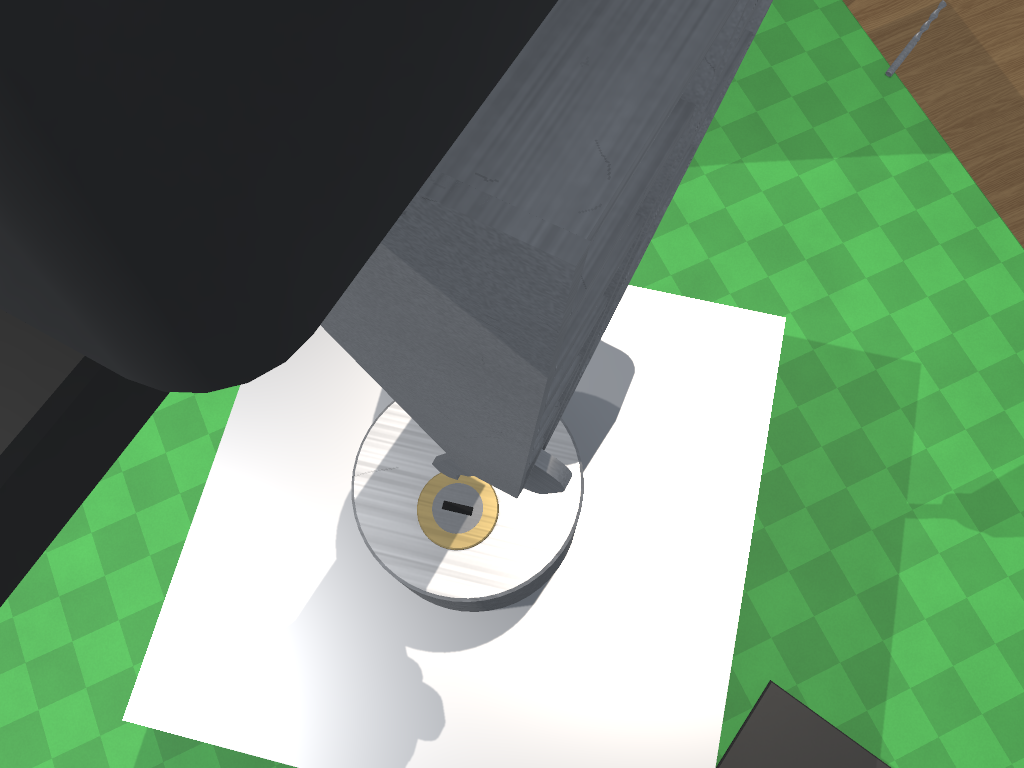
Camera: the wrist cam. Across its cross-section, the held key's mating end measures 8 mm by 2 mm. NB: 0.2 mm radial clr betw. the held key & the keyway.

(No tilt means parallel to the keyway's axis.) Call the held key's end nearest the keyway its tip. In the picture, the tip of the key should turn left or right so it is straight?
right
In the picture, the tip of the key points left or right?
left
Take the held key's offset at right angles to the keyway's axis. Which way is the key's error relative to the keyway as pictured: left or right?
Right
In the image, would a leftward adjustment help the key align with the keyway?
Yes
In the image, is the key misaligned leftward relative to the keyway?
No
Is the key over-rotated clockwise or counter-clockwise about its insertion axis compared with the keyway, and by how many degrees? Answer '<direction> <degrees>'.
clockwise 15
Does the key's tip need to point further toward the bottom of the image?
Yes
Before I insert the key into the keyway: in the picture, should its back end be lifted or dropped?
Lifted
